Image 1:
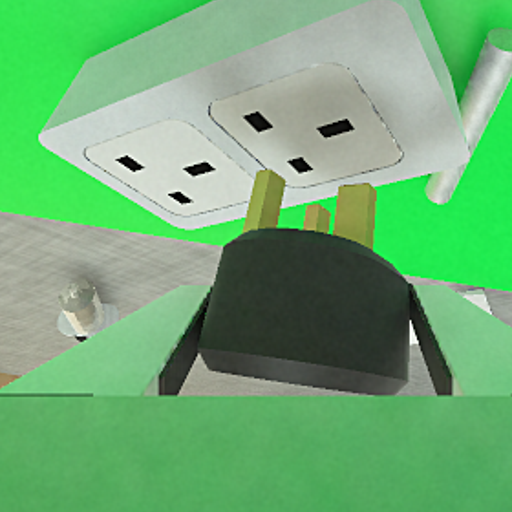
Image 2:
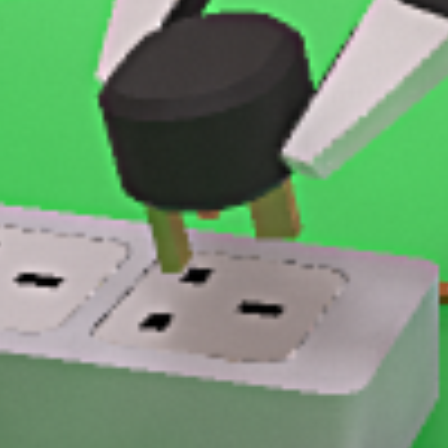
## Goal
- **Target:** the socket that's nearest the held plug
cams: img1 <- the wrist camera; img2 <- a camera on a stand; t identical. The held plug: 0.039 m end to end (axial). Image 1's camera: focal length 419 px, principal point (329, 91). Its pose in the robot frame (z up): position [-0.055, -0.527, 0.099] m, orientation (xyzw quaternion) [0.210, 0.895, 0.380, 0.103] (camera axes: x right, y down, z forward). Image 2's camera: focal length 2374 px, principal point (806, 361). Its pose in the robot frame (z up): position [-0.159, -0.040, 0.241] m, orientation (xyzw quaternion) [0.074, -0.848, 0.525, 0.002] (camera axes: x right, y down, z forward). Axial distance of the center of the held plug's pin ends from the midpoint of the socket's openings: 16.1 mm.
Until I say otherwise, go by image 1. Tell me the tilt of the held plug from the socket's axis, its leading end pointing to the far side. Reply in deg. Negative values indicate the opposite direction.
-9.3
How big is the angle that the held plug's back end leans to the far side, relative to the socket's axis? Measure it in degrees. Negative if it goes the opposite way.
9.3
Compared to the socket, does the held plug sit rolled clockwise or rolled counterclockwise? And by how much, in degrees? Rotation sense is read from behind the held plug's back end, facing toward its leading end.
counterclockwise, 1.6 degrees
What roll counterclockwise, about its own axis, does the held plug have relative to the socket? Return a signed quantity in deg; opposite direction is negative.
1.6
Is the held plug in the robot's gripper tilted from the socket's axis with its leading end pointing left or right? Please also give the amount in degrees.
right, 5.3 degrees
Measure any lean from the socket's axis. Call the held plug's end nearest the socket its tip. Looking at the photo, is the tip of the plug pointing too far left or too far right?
It's pointing too far right.
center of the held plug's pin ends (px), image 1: (329, 189)
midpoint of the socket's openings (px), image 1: (310, 136)
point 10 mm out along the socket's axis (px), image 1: (308, 167)
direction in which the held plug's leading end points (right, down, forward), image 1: [0.12, -0.82, 0.56]
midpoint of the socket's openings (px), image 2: (223, 304)
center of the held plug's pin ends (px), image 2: (242, 237)
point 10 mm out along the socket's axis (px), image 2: (222, 258)
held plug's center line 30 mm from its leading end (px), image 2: (209, 97)
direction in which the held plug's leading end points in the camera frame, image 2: [0.09, 0.85, 0.51]
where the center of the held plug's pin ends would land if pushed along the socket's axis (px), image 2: (245, 312)
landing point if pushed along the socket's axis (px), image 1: (331, 135)
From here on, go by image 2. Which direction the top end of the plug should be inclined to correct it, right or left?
It should be inclined to the right.
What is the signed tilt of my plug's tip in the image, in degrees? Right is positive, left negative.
10.5°
